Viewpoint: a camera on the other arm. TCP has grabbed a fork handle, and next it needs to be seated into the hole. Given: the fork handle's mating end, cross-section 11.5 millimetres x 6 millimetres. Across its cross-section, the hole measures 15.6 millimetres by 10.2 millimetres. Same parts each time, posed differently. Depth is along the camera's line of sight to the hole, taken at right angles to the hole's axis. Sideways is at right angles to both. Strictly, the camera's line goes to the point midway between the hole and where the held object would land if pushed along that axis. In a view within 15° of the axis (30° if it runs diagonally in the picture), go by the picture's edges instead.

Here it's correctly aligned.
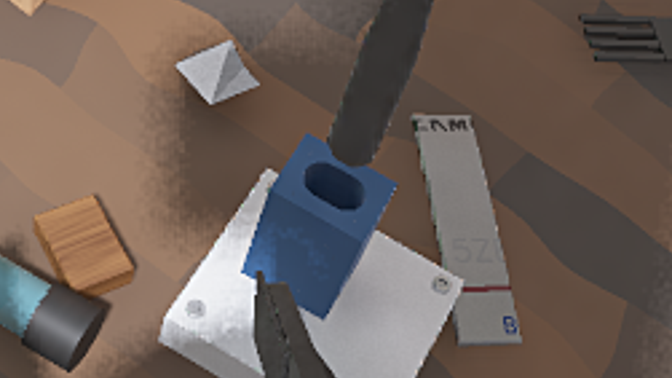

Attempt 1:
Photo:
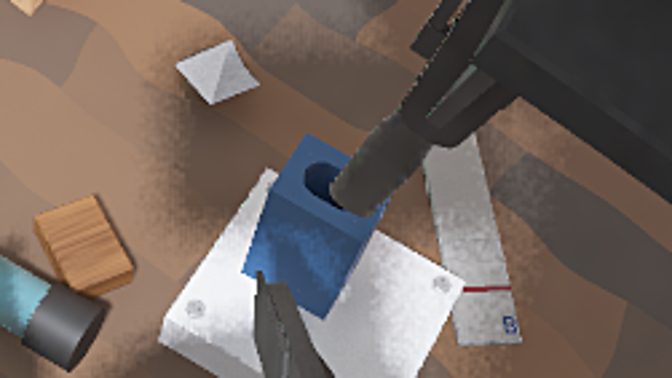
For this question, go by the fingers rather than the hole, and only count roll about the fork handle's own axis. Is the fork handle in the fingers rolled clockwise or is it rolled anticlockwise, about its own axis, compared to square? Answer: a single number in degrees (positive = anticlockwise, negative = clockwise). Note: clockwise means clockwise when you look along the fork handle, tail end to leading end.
0
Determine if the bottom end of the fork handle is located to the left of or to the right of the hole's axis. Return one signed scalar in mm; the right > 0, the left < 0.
5
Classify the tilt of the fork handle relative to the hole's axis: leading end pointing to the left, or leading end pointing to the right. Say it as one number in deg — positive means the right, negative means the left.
-6
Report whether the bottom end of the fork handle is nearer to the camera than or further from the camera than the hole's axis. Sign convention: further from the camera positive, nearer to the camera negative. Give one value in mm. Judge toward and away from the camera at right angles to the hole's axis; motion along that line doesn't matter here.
-9
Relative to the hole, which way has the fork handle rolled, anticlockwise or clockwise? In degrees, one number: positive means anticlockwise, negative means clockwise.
-1

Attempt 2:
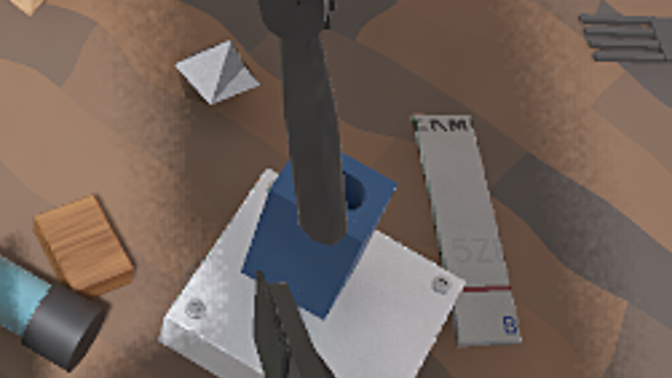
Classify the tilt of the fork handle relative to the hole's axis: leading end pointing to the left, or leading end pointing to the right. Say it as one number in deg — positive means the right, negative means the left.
20
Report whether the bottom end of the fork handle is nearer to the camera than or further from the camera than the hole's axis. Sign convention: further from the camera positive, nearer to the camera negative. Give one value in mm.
-16
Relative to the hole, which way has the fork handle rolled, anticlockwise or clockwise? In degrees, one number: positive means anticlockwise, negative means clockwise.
1

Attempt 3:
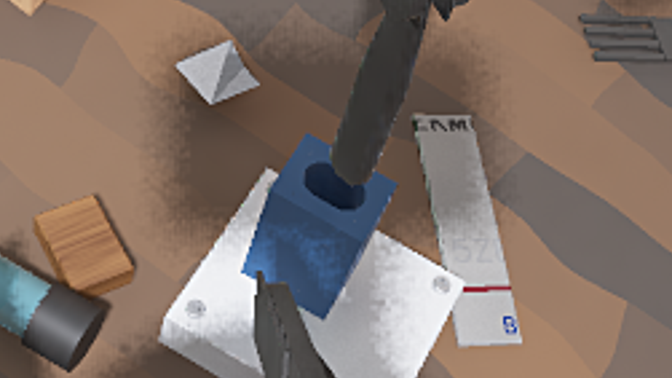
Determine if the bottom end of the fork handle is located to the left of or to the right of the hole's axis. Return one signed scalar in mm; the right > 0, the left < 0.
1
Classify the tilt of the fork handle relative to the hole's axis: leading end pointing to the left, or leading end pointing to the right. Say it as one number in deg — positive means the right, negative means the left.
1
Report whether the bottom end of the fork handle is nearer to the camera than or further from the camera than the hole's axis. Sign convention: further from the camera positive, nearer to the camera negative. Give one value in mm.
2
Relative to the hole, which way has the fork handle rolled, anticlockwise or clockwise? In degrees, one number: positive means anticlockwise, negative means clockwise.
-17

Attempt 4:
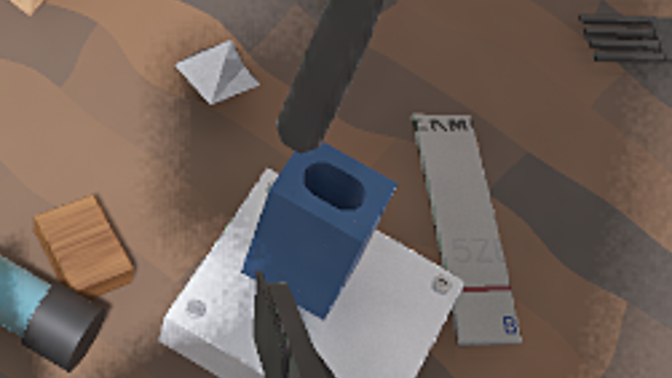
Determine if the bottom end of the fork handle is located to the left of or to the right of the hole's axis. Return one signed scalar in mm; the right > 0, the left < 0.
-12
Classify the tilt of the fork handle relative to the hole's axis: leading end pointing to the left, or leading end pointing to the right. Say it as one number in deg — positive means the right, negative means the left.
-4
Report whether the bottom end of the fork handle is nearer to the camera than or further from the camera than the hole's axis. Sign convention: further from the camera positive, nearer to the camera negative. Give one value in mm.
2
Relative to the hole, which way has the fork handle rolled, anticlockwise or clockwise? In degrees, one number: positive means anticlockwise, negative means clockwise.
0

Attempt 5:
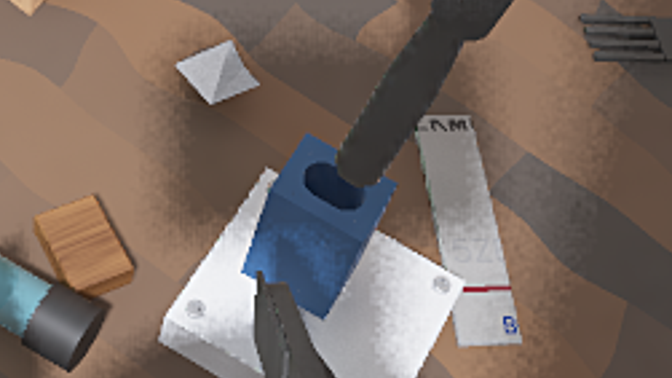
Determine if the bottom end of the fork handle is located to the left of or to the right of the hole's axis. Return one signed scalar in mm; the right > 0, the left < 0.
3
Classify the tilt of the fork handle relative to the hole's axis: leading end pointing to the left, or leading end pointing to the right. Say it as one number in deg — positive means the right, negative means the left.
-6
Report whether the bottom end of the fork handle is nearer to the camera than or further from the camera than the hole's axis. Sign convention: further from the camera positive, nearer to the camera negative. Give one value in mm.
0
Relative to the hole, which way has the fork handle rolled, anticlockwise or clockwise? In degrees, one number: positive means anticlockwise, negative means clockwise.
0

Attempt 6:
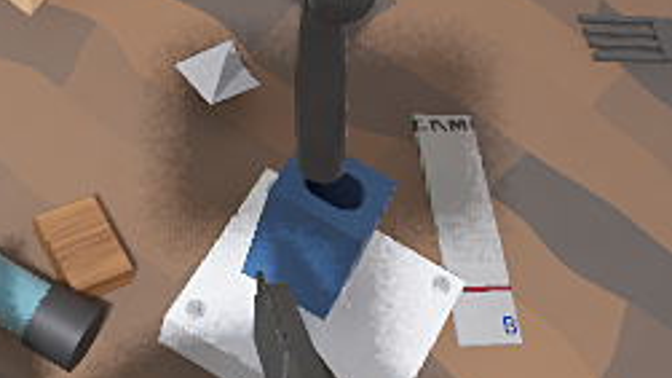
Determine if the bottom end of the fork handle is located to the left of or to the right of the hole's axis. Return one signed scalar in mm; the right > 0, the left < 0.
-4
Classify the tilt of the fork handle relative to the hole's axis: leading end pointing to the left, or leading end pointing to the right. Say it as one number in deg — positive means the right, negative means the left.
11
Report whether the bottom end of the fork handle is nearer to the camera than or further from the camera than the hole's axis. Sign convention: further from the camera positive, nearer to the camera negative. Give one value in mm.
0
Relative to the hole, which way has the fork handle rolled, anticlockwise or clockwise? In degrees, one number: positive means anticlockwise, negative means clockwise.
10

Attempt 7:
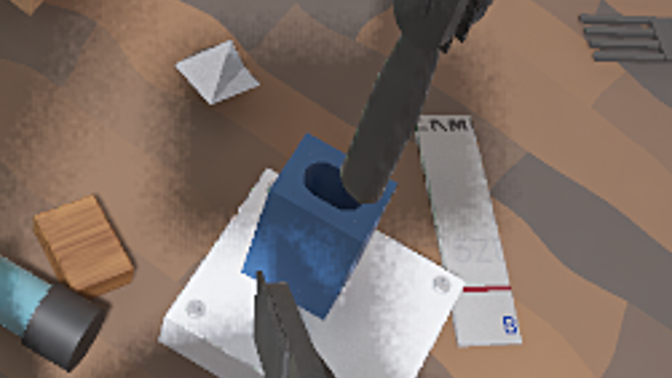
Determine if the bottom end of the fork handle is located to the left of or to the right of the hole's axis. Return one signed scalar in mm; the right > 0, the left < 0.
5
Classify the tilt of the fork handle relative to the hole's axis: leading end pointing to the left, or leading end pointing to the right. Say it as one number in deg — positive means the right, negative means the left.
0
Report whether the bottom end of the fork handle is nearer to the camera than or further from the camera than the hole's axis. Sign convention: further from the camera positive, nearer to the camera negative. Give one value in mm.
-4
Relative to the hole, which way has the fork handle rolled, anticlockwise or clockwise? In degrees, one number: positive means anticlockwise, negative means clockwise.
-21
